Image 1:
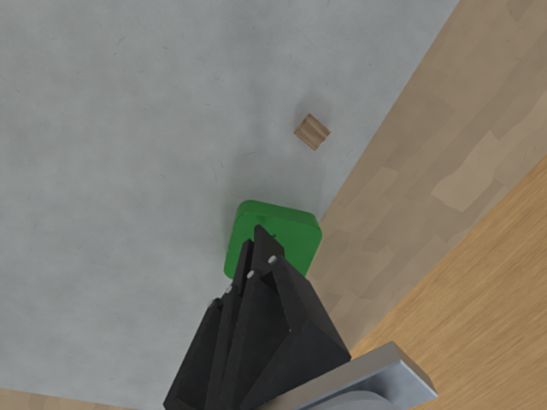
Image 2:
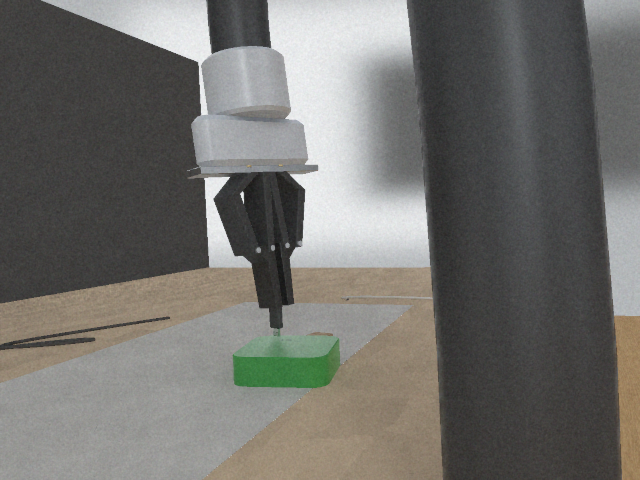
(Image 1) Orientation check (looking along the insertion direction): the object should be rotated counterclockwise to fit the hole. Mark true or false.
True

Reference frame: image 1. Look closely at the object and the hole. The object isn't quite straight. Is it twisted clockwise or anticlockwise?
clockwise

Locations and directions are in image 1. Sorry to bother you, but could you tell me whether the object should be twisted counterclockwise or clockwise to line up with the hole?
Counterclockwise

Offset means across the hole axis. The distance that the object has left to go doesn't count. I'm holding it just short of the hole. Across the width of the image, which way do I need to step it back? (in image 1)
To the right.

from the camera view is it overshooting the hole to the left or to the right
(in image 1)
to the left

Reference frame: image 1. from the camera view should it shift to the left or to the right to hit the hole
to the right

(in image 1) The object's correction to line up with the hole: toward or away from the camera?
Away

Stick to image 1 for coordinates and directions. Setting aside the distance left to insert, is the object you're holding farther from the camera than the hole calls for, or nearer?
Nearer
